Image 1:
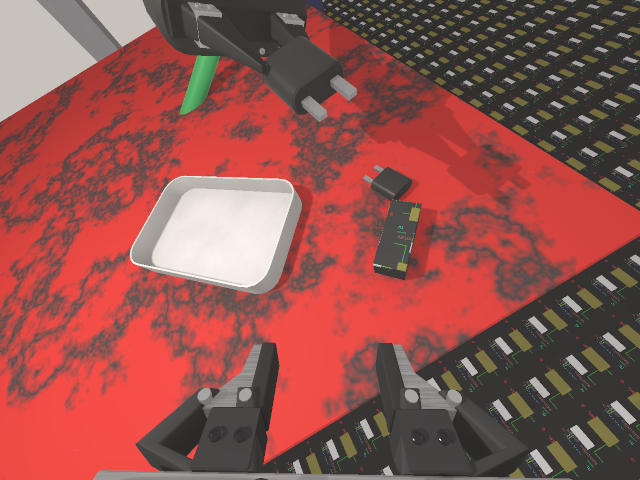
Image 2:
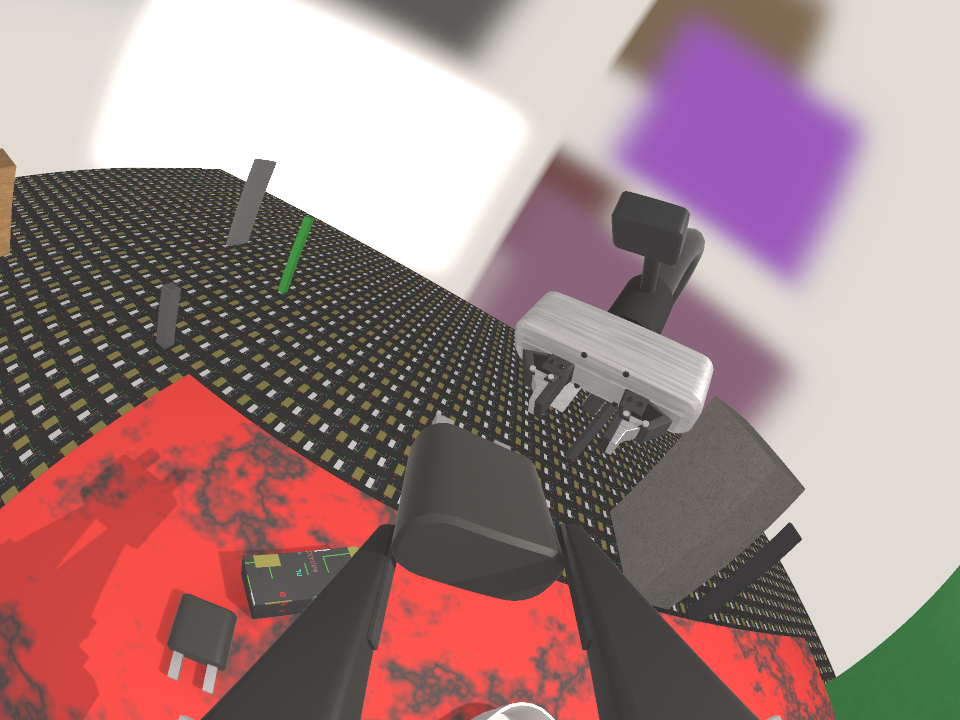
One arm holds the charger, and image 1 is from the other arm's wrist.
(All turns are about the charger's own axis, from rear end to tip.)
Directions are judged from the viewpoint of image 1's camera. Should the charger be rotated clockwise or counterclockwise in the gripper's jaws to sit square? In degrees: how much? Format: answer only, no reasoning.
Clockwise, 29°
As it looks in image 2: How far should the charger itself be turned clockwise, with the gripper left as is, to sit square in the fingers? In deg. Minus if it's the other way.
-29
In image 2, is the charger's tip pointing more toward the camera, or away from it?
Away
